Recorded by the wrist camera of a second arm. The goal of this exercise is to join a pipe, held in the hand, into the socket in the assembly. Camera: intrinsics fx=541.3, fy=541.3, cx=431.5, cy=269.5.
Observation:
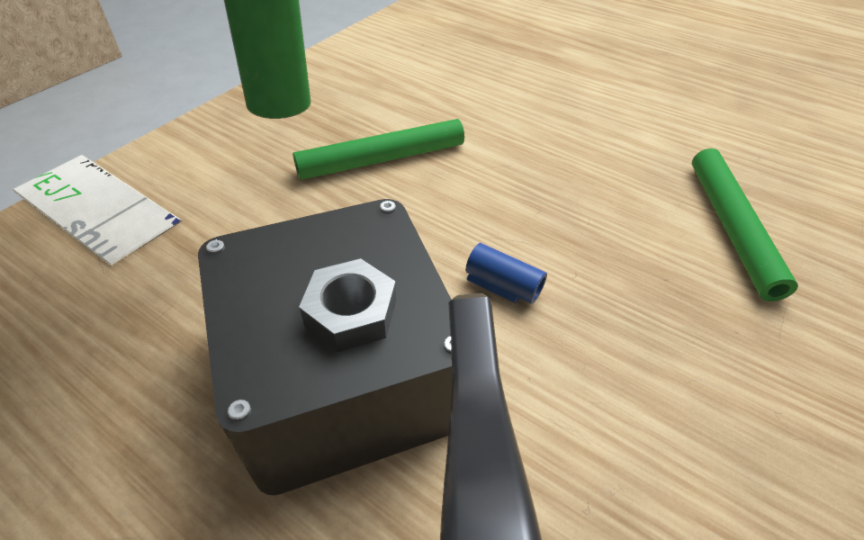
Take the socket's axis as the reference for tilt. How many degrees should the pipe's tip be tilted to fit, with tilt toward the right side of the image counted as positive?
2.6°
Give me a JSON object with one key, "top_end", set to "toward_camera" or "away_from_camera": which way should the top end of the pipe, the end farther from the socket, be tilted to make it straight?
{"top_end": "toward_camera"}
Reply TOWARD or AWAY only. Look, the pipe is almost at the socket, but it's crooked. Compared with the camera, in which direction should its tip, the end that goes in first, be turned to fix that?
AWAY
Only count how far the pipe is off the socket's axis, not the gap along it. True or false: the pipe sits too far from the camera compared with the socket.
True
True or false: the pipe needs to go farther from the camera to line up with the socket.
False
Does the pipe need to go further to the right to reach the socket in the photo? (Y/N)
Y
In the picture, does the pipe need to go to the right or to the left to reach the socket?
It needs to go to the right.
